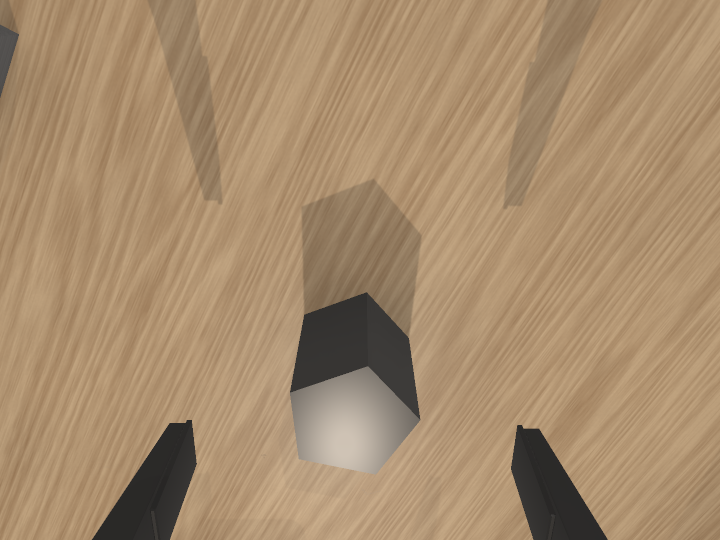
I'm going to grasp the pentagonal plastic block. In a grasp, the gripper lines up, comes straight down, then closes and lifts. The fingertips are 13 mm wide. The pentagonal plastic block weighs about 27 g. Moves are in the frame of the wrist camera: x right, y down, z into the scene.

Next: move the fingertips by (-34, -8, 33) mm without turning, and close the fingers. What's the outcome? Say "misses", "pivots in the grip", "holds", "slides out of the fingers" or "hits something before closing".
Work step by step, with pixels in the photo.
Open fingertips: (106, 380) and (366, 384)
Their height above the table: 21 mm
Way in: a finger hits the pentagonal plastic block at (367, 409).
Answer: hits something before closing

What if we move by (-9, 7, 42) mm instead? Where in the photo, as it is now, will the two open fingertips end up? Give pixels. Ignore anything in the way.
(202, 426) and (448, 430)

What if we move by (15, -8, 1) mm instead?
(262, 407) and (579, 412)

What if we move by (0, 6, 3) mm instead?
(198, 464) and (510, 469)
